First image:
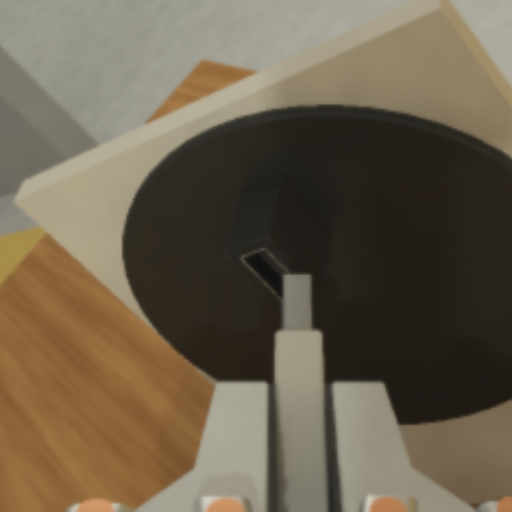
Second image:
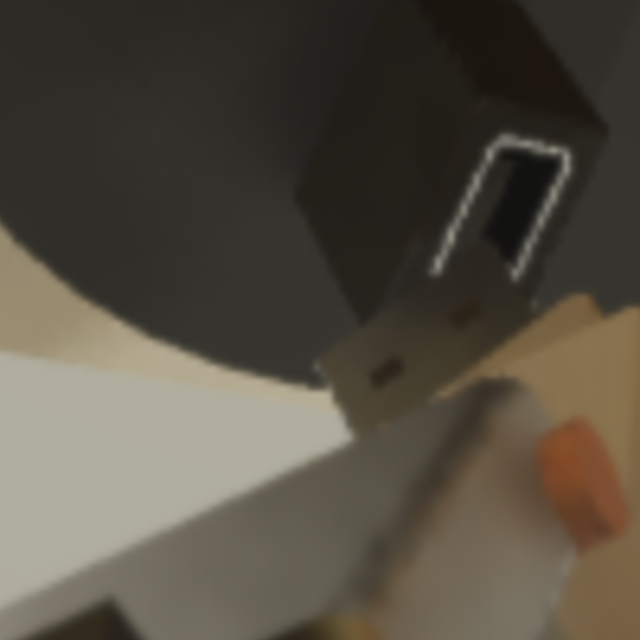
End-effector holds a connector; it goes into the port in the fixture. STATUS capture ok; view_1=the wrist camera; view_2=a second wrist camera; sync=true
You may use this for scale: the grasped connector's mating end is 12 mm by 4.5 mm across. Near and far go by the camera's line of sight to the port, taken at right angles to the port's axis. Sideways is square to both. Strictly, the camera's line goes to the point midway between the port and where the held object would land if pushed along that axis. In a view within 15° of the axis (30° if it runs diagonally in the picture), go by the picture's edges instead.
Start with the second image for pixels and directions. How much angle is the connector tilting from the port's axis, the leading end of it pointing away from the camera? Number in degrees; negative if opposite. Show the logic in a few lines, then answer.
If it were straight, the connector would be seen about 40° from end-on
It's seen about 31° from end-on
Its tail end leans 40 - 31 = 9° toward the camera, so its leading end points away from the camera
Answer: 9
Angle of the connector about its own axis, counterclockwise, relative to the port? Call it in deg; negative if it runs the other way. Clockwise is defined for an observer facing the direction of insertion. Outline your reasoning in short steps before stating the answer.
Across its leading end, its midline runs from x=331, y=388 to x=505, y=261
Matched to the port, that would run from x=379, y=421 to x=458, y=227
So it's rolled about 37° clockwise
Answer: -37
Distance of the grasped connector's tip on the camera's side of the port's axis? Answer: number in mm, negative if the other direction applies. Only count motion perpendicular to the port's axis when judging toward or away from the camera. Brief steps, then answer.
The second image: leading end at x=419, y=324, port at x=491, y=238
The first image: leading end at x=296, y=296, port at x=274, y=275
Let g be the gap along the axis, d the offset away from the second image's camera, and s the offset to the right in the second image
s ≈ -6.1 mm
In the second image it looks 1.7 mm out along the axis: 0.64 g + 0.77 d + 0.02 s = 1.7
In the first image it looks 4.3 mm across the axis (right is positive): -1.0 d + 0.06 s = 4.3
Solving: g = 8.5 mm, d = -4.7 mm
Answer: 4.7
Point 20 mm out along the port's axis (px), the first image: x=254, y=375
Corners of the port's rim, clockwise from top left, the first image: x=241, y=257, x=264, y=249, x=306, y=292, x=283, y=300
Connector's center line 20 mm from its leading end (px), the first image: x=298, y=409
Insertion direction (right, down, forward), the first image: [0.13, -0.57, 0.81]
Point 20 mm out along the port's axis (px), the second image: x=617, y=444
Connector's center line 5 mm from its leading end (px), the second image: x=443, y=366
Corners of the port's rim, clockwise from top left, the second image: x=498, y=140, x=568, y=156, x=484, y=335, x=413, y=321
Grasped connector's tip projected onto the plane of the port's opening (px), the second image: x=373, y=241
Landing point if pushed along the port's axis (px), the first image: x=303, y=256
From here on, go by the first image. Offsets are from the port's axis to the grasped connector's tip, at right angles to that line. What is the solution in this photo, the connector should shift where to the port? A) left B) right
A
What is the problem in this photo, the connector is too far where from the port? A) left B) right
B
